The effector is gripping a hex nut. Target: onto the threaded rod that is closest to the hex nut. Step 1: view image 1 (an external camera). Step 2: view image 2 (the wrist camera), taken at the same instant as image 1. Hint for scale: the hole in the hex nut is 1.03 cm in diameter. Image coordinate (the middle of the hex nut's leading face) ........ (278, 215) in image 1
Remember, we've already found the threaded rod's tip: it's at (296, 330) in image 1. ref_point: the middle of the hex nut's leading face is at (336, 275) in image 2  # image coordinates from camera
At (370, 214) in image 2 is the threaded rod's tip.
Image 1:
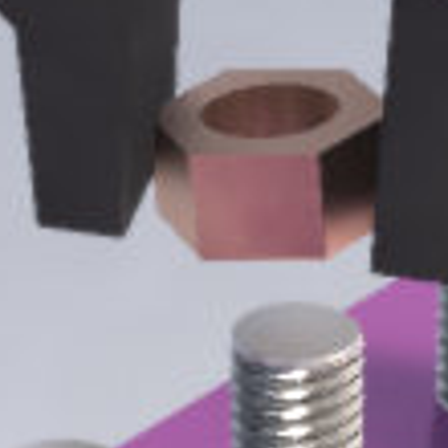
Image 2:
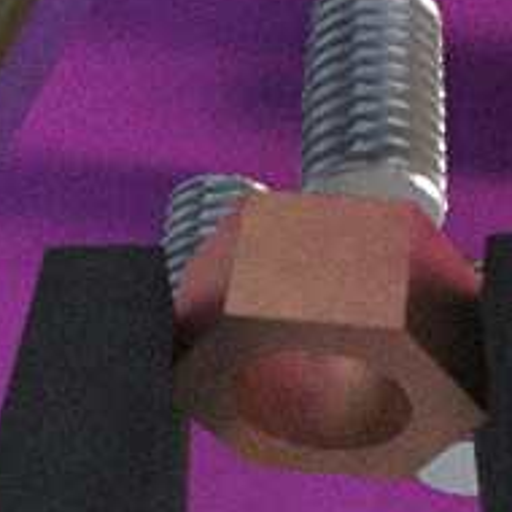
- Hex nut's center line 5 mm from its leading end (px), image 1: (273, 153)
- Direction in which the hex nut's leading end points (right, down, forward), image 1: [0.12, 0.93, 0.34]
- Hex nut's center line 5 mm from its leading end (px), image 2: (326, 348)
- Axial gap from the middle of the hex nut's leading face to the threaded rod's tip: 7 mm
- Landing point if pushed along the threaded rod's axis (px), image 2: (340, 175)
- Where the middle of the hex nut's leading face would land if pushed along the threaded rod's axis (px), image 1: (279, 303)
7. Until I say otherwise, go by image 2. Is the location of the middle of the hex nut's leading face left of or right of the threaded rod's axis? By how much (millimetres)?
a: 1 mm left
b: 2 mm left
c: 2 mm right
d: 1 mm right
b
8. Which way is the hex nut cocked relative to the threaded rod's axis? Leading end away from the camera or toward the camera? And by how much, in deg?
Away, 1°
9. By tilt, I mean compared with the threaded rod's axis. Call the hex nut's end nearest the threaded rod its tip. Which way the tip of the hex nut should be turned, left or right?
It should be turned to the left.
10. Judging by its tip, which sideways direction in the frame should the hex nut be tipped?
Left
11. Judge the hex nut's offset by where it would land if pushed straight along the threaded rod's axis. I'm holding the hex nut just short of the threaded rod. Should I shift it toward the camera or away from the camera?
I should shift it away from the camera.
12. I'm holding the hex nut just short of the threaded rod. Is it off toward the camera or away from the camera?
It's off toward the camera.
